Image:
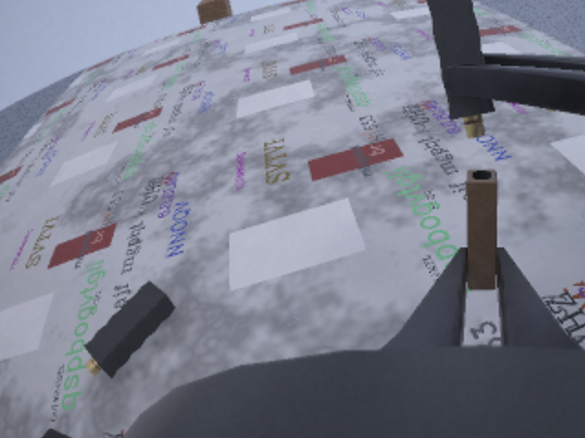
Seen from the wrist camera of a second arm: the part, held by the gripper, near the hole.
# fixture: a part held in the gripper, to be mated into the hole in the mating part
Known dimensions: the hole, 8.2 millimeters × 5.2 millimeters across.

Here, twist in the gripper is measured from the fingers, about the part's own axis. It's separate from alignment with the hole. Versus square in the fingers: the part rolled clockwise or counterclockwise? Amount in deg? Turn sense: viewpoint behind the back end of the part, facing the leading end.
Unclear from this view: probably between 10.0° clockwise and 19.0° counterclockwise. I'd look again from closer, or from another side.
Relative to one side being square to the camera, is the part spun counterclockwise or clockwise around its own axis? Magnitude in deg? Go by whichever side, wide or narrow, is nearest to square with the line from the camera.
Can't tell exactly from this view: somewhere between 11.0° clockwise and 17.0° counterclockwise. A closer look or another angle would help.
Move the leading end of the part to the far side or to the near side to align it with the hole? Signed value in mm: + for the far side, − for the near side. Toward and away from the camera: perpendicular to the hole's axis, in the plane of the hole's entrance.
-0.2
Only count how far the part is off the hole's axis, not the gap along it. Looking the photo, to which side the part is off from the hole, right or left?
Left
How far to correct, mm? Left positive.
-1.3 mm
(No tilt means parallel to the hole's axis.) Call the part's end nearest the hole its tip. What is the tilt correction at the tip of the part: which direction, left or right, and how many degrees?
Left, 10.4°
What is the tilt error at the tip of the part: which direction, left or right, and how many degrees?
Right, 10.4°
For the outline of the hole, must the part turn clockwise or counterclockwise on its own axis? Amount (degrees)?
Can't tell exactly from this view: probably between 25.0° clockwise and 4.0° counterclockwise. I'd look again from closer, or from another side.
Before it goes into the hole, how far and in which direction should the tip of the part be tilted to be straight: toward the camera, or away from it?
10.0° away from the camera
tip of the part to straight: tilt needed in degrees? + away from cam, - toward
+10.0°
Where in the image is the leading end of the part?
(476, 136)
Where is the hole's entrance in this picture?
(481, 175)
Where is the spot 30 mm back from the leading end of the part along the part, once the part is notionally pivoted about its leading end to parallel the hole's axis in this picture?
(475, 17)
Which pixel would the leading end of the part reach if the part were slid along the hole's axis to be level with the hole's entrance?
(476, 174)
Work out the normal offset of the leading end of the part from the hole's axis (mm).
1.3 mm
